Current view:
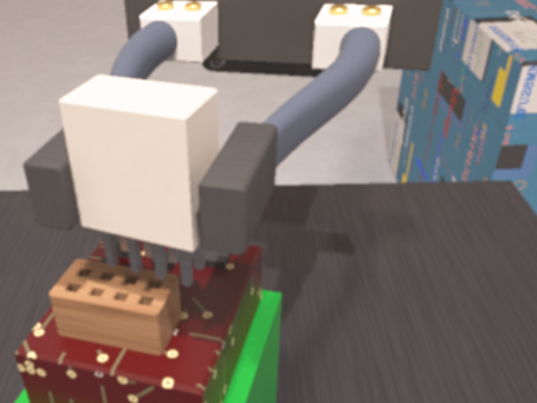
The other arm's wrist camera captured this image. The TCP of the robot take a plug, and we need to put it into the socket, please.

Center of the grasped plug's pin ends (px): [155, 265]
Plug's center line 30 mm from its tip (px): [139, 107]
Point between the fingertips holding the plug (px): [130, 208]
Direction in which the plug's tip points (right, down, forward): [0.06, 0.80, 0.60]
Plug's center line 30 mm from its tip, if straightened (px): [139, 107]
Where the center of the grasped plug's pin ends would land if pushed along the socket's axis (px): [158, 294]
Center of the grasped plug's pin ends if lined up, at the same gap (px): [109, 256]
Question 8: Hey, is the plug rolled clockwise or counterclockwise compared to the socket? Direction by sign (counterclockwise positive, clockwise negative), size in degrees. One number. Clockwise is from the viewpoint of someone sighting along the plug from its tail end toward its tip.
-7
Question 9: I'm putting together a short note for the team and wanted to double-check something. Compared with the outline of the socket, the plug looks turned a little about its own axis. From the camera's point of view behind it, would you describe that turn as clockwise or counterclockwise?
Clockwise
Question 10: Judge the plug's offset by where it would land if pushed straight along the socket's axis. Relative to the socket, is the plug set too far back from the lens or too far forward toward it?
Too far forward toward the lens, 4.7 mm.
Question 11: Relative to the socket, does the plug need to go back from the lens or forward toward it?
Back from the lens, 4.7 mm.
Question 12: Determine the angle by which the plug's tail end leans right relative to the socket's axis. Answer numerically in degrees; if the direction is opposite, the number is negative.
0
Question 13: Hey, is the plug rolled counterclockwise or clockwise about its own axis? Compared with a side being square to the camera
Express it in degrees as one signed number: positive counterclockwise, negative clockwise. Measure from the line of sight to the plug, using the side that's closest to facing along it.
-32
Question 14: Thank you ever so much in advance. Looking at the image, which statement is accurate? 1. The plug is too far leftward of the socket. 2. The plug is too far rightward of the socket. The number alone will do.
2
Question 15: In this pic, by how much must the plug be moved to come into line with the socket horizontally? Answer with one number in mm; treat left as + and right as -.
+8.2 mm
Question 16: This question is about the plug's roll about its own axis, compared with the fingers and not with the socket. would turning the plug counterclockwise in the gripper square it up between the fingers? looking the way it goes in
yes
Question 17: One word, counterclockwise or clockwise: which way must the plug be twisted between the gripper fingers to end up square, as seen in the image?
counterclockwise
